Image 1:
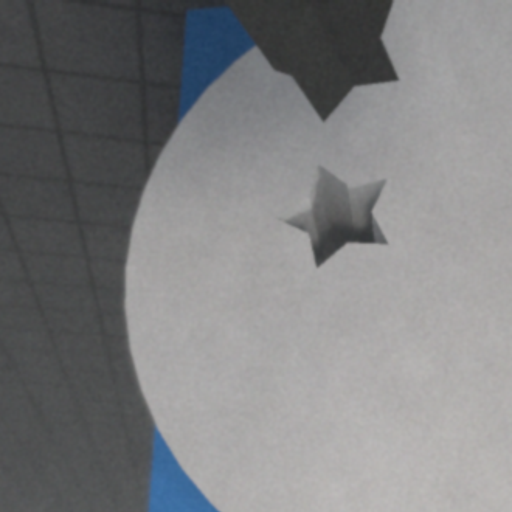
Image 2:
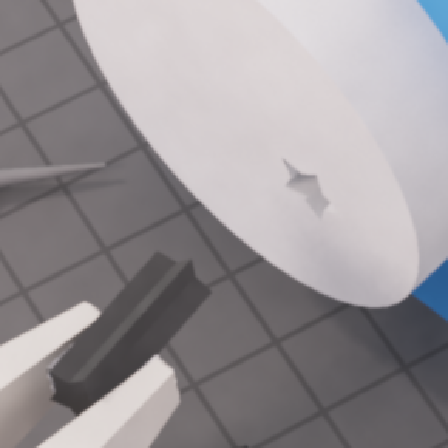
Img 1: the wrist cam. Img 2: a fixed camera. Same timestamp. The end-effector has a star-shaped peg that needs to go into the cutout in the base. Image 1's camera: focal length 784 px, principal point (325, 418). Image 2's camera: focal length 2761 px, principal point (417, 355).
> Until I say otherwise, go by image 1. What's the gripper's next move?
Tilt the star-shaped peg's rear end 13° to the right and 10° further from the camera, pivoting on its tip. Move the star-shaped peg 3.7 mm to the left and 3.3 mm further from the camera. Then slide it straight in.
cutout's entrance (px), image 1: (336, 213)
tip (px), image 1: (340, 54)
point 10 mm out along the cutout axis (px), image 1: (330, 177)
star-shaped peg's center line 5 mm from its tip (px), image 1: (327, 29)
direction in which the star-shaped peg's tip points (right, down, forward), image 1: [0.31, 0.10, 0.95]
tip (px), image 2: (181, 277)
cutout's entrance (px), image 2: (308, 191)
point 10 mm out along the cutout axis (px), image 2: (279, 218)
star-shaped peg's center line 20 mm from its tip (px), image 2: (132, 332)
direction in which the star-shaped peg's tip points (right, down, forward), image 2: [0.50, -0.64, 0.59]
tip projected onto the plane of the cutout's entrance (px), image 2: (295, 174)
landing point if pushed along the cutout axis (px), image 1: (362, 227)
